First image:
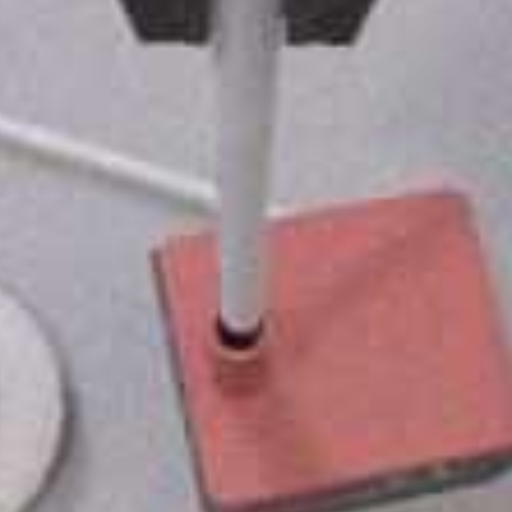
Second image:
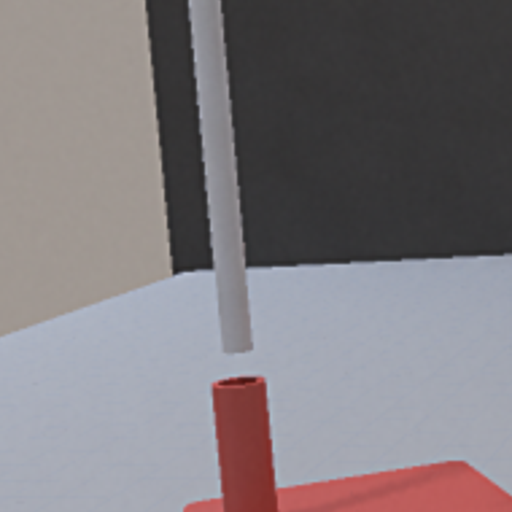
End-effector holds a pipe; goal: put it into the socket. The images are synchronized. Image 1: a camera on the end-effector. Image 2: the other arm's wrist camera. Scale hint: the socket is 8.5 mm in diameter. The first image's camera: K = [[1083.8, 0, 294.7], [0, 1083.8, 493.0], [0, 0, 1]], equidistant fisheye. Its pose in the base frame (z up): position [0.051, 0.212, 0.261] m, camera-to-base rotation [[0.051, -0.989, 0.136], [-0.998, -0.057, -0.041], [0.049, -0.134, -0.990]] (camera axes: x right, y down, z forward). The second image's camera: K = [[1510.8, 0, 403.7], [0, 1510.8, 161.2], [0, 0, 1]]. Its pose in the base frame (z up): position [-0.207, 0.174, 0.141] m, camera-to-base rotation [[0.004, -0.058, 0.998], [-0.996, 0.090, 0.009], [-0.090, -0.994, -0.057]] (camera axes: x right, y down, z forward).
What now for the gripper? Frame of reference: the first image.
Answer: It's lined up and straight, so push it straight in.
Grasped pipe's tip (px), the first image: (241, 314)
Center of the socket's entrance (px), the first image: (238, 327)
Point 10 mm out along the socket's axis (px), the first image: (238, 310)
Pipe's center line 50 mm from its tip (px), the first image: (243, 196)
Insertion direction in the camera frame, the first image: [-0.05, 0.13, 0.99]
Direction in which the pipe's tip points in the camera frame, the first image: [-0.05, 0.13, 0.99]
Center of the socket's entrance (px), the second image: (238, 381)
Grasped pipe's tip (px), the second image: (237, 350)
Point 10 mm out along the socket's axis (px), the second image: (233, 334)
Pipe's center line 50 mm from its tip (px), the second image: (215, 111)
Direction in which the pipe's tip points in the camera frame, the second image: [0.09, 0.99, 0.06]
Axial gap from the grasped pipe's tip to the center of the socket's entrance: 6 mm
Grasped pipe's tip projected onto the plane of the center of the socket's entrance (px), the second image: (240, 381)
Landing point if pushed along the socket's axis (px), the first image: (241, 325)

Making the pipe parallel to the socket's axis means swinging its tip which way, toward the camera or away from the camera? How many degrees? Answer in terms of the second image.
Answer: 0°

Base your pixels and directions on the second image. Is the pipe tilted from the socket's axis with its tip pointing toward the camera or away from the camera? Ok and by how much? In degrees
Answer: 0°
